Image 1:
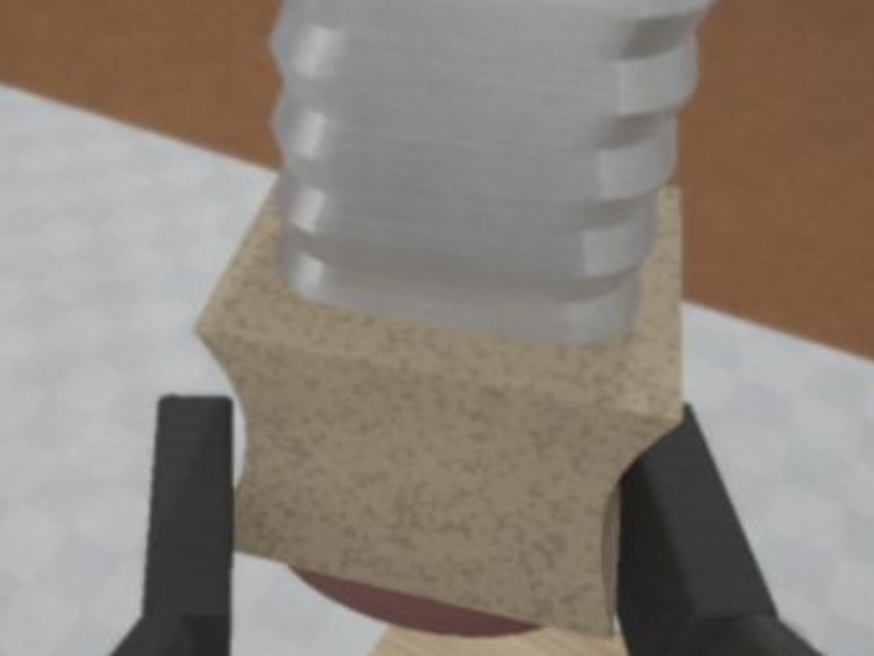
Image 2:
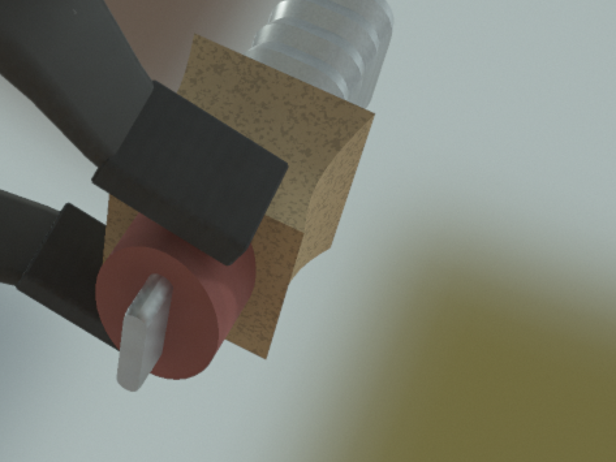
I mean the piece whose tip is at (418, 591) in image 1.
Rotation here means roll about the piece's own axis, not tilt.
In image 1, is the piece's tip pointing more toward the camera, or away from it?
away
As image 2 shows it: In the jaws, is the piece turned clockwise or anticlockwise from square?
anticlockwise
